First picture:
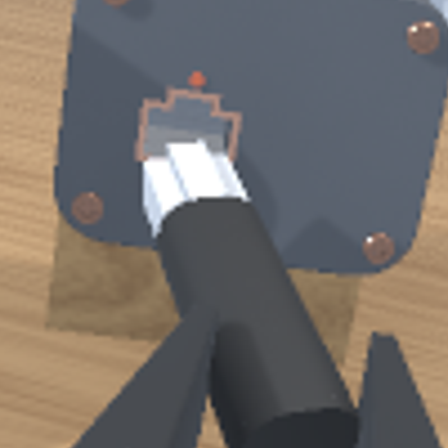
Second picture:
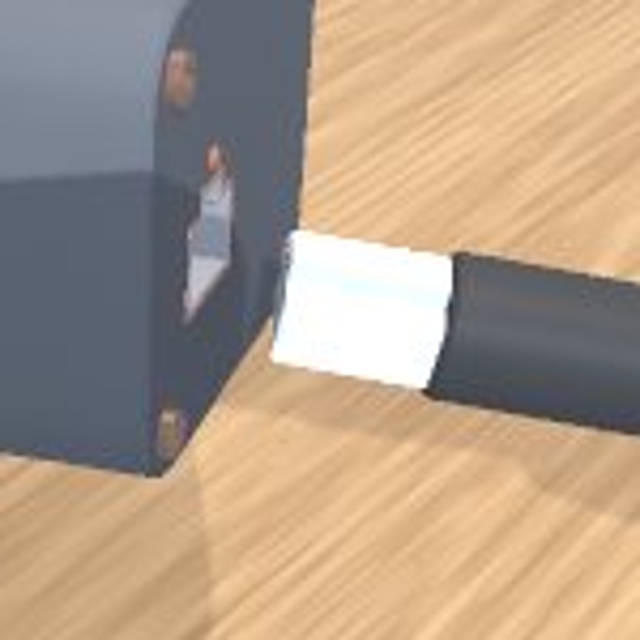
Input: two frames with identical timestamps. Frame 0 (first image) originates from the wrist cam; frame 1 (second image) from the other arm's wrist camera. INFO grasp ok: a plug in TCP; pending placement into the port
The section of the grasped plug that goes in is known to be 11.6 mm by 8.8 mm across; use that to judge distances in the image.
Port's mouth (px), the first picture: x=188, y=136
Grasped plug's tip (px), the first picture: x=183, y=176
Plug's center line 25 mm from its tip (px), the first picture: x=227, y=277
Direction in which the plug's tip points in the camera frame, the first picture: [-0.28, -0.50, 0.82]
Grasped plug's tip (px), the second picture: x=280, y=295
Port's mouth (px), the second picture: x=209, y=248
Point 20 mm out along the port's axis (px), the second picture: x=420, y=274
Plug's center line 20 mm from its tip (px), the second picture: x=488, y=333
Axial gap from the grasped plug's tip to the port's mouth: 7 mm
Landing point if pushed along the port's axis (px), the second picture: x=208, y=286
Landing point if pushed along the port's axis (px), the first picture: x=184, y=161
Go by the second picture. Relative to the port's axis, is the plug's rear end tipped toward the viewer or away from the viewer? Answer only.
Away
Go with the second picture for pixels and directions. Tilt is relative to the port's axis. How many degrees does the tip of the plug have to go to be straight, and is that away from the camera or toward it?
17°, away from the camera
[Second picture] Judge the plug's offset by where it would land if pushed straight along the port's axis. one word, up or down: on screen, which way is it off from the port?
down
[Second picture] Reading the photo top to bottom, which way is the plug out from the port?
Toward the bottom
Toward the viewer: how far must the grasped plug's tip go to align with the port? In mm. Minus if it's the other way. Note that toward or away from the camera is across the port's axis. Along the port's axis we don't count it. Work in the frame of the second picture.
2
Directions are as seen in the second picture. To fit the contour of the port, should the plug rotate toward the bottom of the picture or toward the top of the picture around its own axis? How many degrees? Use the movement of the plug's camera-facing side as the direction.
8° up
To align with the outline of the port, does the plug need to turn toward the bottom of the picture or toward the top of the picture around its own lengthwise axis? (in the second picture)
Up
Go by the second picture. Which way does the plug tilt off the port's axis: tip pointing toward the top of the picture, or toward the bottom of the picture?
Up
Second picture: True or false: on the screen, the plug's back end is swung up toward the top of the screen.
False
